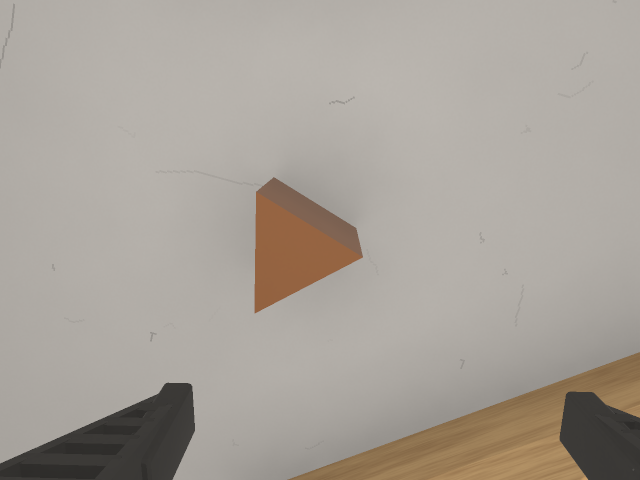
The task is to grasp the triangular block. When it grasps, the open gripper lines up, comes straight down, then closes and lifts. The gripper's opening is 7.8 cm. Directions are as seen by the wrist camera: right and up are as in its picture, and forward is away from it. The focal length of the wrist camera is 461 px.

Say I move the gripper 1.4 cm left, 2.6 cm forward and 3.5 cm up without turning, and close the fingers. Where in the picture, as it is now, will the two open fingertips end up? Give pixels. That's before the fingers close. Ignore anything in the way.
[168, 244] and [457, 248]

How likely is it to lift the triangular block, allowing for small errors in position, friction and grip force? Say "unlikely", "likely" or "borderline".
likely

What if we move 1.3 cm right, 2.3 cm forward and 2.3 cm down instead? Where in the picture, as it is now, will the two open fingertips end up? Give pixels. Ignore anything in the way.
[268, 464] and [566, 472]
